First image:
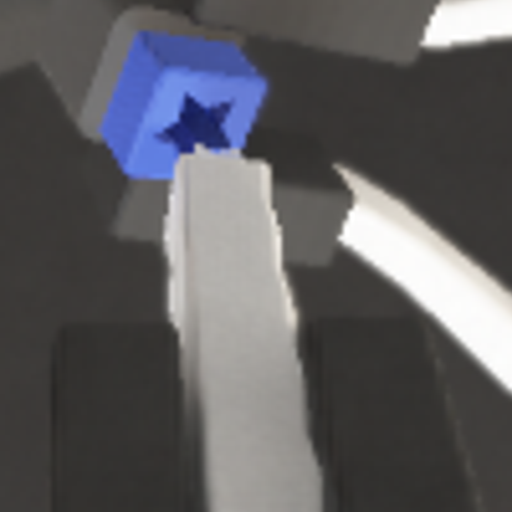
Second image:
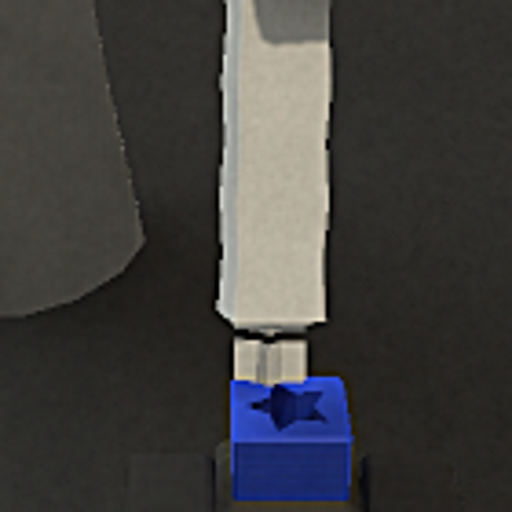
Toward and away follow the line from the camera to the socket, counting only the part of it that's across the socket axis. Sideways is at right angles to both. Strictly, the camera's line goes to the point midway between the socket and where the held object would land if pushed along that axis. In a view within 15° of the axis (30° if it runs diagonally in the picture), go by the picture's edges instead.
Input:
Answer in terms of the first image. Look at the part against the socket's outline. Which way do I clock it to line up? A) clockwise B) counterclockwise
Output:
A

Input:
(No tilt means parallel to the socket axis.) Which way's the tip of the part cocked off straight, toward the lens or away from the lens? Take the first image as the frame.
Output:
Away

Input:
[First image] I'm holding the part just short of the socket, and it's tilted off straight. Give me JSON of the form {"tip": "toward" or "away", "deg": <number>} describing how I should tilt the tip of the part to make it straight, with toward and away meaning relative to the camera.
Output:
{"tip": "toward", "deg": 17}

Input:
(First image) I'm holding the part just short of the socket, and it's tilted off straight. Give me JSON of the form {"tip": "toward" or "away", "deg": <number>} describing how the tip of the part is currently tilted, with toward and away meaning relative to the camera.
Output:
{"tip": "away", "deg": 17}

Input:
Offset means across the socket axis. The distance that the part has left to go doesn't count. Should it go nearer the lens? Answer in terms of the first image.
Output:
Yes

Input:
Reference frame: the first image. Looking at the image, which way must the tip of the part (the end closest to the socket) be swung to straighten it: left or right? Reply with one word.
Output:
left

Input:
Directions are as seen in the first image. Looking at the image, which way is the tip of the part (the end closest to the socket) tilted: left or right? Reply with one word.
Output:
right
